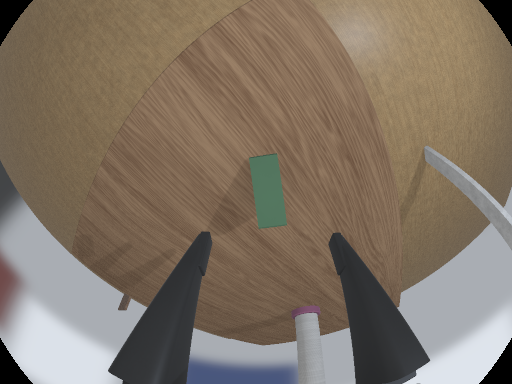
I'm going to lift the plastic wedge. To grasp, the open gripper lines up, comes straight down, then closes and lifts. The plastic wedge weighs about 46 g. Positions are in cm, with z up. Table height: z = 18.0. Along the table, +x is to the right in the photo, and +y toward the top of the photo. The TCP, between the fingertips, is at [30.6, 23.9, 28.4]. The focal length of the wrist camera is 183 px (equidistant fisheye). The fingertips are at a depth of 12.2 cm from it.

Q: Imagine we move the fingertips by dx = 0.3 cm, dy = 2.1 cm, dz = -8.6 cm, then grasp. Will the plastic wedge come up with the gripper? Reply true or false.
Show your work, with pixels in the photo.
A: Open fingertips: [229, 157] and [312, 160]
Their height above the table: 1.8 cm
Way in: clear.
Between the pads: nothing. They close 1.3 cm short of it.
Answer: false

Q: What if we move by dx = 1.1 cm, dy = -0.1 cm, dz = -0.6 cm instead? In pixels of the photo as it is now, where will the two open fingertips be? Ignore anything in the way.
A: [228, 233] and [340, 233]

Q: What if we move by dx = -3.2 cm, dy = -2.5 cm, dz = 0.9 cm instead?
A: [176, 263] and [284, 270]
